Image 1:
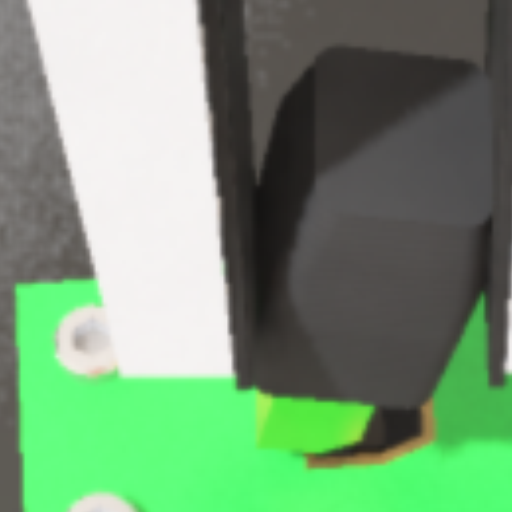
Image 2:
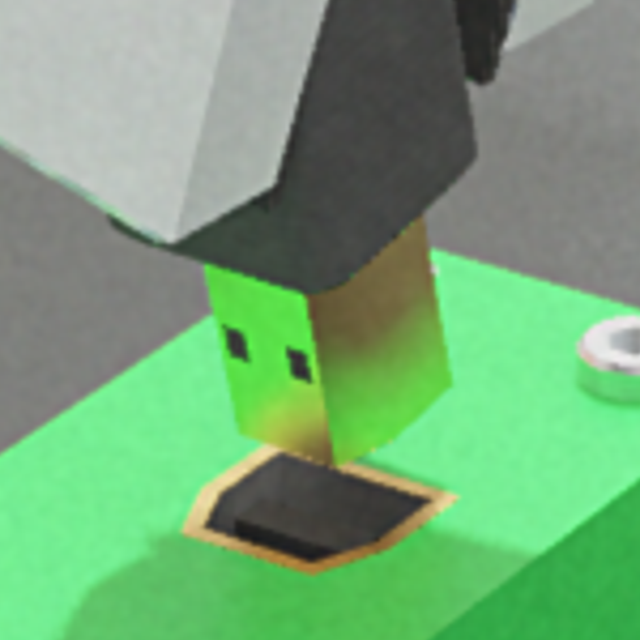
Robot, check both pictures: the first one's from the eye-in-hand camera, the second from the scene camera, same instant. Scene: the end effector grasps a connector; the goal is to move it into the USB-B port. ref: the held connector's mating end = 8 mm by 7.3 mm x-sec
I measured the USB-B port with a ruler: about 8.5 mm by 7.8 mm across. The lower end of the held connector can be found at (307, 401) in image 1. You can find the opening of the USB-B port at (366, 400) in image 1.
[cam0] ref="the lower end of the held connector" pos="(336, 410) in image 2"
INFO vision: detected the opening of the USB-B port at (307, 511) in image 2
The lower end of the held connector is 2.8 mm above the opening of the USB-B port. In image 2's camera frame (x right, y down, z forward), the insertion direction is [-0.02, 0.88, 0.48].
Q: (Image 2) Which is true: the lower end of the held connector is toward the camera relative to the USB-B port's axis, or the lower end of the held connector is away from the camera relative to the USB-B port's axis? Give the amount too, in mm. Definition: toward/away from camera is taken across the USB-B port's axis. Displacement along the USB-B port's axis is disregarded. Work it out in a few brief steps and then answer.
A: Image 2: tip at (336, 410), USB-B port at (307, 511)
Image 1: tip at (307, 401), USB-B port at (366, 400)
Let g be the gap along the axis, d the offset away from image 2's camera, and s the offset to the right in image 2
s ≈ 1.4 mm
In image 2 it looks 4.5 mm out along the axis: 0.87 g + 0.48 d = 4.5
In image 1 it looks 0.0 mm out along the axis: 0.47 g - 0.54 d + 0.7 s = 0.0
Solving: g = 2.8 mm, d = 4.3 mm
So: away, 4.3 mm
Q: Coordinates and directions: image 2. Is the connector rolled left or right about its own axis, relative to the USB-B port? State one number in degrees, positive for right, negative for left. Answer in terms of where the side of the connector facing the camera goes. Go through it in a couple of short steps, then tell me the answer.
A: Across its tip, its midline runs from (266, 387) to (407, 434)
Matched to the USB-B port, that would run from (263, 389) to (409, 431)
So it's rolled about 3° left
So: -3
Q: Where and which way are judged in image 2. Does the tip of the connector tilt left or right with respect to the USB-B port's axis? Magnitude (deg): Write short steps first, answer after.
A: Tip at (336, 410)
10 mm back along its center line: (302, 231)
If it were straight, that would be at (332, 211)
The difference has a component of 30.9 px left
At about 22.63 px/mm, that's 30.9 / 22.63 = 1.4 mm
Its upper end leans asin(1.4 / 10) = 8° that way, so its tip points right
So: right, 8 degrees
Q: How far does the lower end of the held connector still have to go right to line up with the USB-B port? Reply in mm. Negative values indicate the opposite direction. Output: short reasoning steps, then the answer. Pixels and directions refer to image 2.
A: Tip at (336, 410), USB-B port at (307, 511)
Gap along the axis ≈ 2.8 mm
Pushed straight in, it lands at (337, 465)
Its miss has a component of 31.1 px right
Scale that way ≈ 22.23 px/mm
Offset = 31.1 / 22.23 = 1.4 mm
So: -1.4
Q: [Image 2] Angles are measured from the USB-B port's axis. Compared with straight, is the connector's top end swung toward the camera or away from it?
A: The top end is swung toward the camera.
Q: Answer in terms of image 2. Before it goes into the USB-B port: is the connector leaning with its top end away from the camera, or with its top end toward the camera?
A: toward
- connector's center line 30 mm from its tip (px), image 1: (397, 155)
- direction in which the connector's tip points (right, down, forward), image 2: [0.11, 0.78, 0.61]
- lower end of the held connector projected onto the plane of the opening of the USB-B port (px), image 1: (308, 420)
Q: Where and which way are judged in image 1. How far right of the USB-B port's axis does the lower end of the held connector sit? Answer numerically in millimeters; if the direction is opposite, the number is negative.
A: -4.2
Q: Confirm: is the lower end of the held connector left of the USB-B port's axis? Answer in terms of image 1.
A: yes
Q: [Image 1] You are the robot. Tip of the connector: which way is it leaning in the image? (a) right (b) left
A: b
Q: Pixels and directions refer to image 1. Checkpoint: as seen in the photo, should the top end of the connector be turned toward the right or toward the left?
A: left
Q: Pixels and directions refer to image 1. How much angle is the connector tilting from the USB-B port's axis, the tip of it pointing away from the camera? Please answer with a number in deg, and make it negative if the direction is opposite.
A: 1
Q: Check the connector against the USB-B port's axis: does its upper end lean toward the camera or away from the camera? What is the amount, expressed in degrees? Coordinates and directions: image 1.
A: toward, 1 degree
